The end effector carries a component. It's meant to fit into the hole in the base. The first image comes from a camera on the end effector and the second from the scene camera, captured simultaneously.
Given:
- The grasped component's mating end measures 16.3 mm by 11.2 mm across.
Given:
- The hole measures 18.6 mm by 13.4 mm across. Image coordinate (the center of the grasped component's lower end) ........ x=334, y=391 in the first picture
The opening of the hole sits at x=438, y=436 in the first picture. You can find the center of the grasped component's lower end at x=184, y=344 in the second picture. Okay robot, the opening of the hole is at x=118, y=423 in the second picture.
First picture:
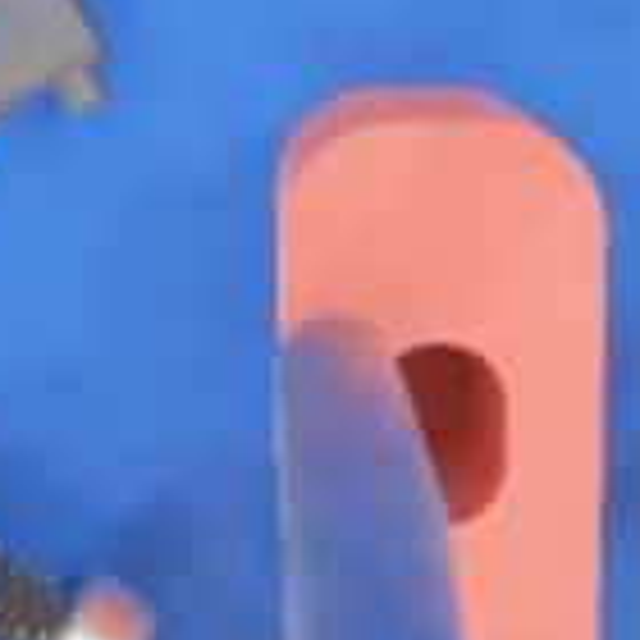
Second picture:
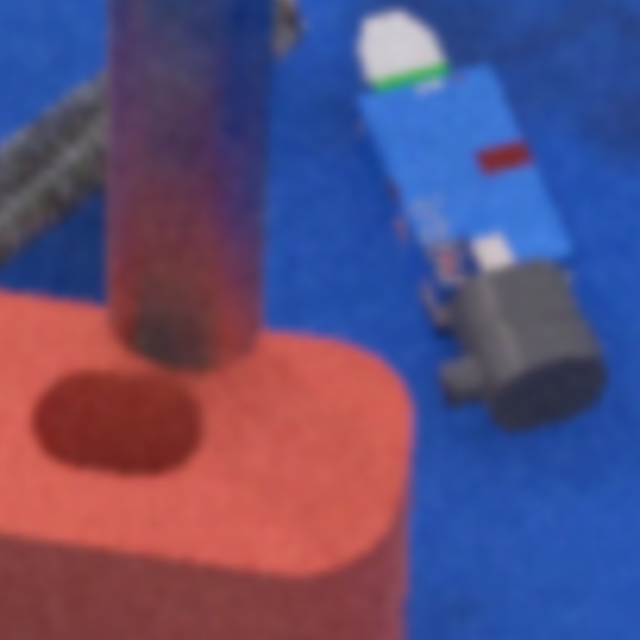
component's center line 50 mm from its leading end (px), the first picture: x=359, y=531
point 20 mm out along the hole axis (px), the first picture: x=458, y=493
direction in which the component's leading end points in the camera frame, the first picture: [-0.08, -0.27, 0.96]
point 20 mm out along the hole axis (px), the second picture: x=113, y=304
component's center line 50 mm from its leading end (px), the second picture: x=190, y=32
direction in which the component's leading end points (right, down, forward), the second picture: [-0.03, 0.59, 0.81]
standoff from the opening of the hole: 1.7 mm
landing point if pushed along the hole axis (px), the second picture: x=184, y=354
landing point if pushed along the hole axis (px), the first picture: x=334, y=387

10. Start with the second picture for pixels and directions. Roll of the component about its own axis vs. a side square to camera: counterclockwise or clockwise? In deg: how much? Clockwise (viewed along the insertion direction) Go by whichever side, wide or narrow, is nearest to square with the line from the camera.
clockwise, 10°

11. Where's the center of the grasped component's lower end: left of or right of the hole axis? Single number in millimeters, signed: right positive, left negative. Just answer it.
7.2

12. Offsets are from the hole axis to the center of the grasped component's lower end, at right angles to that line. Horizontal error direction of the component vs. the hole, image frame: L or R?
R

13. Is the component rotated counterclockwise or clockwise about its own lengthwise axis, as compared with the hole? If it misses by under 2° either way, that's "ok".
ok

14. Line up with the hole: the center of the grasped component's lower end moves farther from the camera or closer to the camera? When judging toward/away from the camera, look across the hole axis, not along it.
closer

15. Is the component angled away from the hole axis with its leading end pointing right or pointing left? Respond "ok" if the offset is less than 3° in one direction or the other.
ok

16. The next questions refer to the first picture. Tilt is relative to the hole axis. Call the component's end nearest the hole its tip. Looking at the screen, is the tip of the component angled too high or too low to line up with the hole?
Too low

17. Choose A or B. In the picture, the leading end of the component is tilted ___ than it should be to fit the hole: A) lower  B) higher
A
